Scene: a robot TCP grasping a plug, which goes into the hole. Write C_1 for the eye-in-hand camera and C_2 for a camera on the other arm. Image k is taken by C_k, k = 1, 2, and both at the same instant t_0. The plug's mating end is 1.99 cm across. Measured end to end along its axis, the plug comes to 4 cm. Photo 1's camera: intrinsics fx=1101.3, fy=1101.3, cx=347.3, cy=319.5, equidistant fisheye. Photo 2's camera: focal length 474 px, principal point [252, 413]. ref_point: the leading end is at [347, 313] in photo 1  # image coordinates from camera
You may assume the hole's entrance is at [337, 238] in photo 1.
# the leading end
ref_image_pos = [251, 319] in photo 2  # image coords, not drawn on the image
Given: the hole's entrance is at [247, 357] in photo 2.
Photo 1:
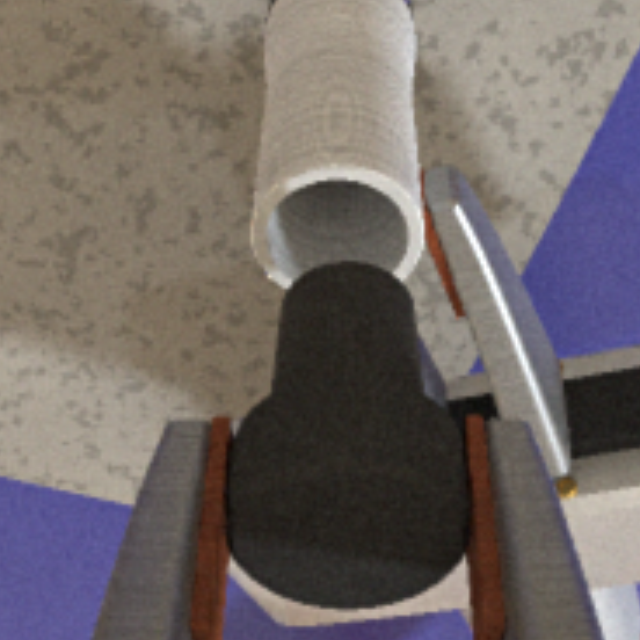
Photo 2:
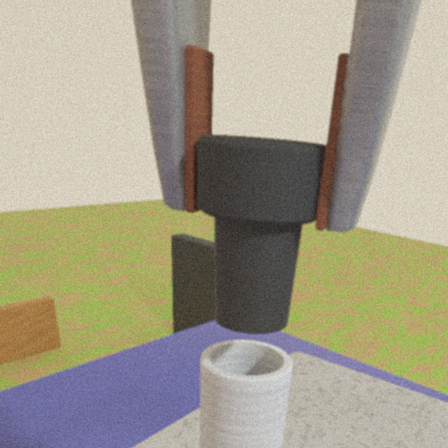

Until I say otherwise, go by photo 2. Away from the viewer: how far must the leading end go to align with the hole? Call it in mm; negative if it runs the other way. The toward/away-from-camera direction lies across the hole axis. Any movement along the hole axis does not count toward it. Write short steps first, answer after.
Photo 2: leading end at [251, 319], hole at [247, 357]
Photo 1: leading end at [347, 313], hole at [337, 238]
Let g be the gap along the axis, d the offset away from photo 2's camera, and s the offset to the right in photo 2
s ≈ 0.4 mm
In photo 2 it looks 9.7 mm out along the axis: 0.9 g + 0.43 d = 9.7
In photo 1 it looks 10.3 mm out along the axis: 0.6 g - 0.76 d - 0.24 s = 10.3
Solving: g = 12.6 mm, d = -3.8 mm
Answer: 3.8
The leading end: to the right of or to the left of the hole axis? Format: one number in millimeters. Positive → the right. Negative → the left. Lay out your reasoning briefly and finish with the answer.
Leading end at [251, 319], hole at [247, 357]
Gap along the axis ≈ 12.5 mm
Pushed straight in, it lands at [248, 364]
Its miss has a component of 1.6 px to the right
Scale that way ≈ 3.68 px/mm
Offset = 1.6 / 3.68 = 0.4 mm
Answer: 0.4
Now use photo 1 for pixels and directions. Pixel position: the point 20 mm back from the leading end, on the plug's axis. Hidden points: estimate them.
[347, 419]
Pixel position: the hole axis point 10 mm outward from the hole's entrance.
[336, 282]
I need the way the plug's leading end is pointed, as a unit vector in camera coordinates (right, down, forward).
[0.00, -0.66, 0.75]
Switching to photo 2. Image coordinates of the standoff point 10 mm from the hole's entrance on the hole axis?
[249, 323]
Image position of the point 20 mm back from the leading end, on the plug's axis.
[257, 238]
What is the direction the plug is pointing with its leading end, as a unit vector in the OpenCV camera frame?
[-0.07, 0.85, 0.53]
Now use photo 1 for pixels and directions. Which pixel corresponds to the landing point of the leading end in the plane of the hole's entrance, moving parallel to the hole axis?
[347, 257]
